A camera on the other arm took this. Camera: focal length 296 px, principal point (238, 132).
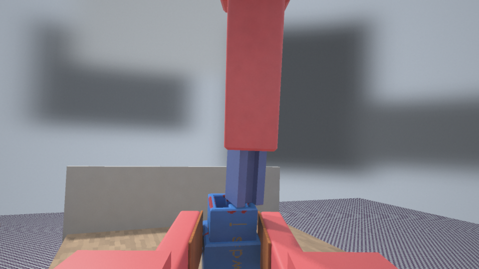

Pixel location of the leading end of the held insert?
(243, 201)

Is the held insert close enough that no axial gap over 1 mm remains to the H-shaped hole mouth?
Yes

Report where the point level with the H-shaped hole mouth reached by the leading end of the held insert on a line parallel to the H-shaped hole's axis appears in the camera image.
(243, 202)

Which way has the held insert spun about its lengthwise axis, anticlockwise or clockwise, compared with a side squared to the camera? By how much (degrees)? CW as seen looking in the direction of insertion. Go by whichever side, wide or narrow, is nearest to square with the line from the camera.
Anticlockwise, 28°

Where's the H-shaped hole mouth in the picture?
(231, 200)

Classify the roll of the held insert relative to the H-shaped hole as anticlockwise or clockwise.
Anticlockwise

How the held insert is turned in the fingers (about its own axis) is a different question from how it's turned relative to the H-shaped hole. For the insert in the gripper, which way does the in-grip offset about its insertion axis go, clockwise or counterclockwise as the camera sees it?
counterclockwise

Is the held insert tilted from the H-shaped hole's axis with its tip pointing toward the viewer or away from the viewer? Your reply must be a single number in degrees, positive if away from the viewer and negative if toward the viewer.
-2

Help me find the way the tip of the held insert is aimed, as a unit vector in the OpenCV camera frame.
[-0.06, 0.99, 0.11]

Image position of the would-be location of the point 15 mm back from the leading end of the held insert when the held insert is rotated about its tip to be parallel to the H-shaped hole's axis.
(245, 153)

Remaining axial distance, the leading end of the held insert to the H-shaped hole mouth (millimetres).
0.3 mm

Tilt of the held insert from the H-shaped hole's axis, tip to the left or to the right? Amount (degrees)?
Left, 1°
